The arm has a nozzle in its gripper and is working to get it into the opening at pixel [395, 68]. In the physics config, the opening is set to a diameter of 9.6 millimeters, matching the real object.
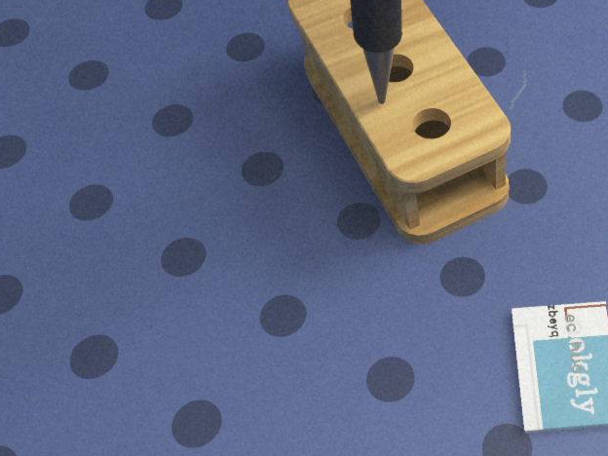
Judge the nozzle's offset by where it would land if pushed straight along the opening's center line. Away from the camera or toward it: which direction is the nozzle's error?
Toward the camera.
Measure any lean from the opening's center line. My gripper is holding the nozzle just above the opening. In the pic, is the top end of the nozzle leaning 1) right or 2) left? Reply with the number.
1
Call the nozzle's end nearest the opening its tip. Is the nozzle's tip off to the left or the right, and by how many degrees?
The left, 4°
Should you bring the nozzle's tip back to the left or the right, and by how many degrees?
The right, 4°
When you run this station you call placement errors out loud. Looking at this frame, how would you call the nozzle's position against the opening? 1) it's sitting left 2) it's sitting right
1
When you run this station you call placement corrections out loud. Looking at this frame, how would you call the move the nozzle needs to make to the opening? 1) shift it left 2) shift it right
2
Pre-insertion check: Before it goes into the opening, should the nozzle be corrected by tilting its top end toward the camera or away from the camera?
Its top end should be tilted 4° away from the camera.
